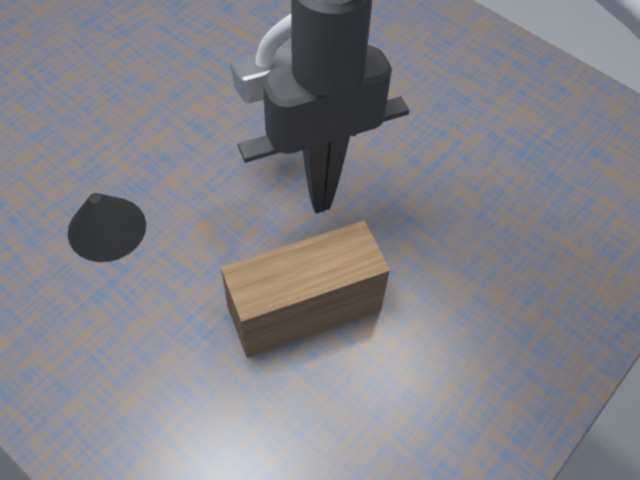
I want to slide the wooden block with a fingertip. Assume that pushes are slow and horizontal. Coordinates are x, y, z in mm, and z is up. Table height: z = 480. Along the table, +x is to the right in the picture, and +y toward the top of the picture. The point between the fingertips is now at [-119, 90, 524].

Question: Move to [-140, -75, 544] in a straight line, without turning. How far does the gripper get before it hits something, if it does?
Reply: About 40 mm
